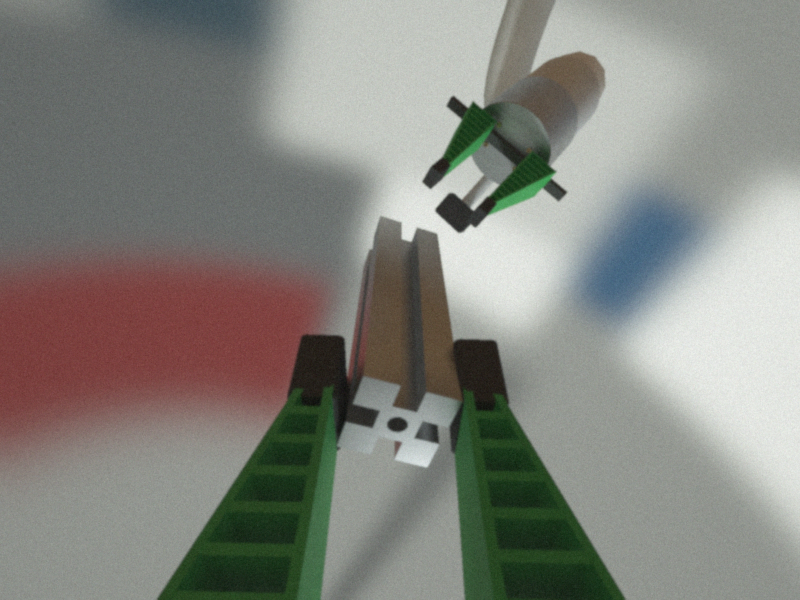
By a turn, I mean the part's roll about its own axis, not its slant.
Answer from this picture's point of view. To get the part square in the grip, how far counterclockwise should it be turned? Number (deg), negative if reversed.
17
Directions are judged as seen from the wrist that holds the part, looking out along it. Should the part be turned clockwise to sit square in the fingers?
No
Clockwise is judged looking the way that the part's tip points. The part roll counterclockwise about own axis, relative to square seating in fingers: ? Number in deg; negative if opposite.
-17
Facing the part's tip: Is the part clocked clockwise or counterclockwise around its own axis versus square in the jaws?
Counterclockwise
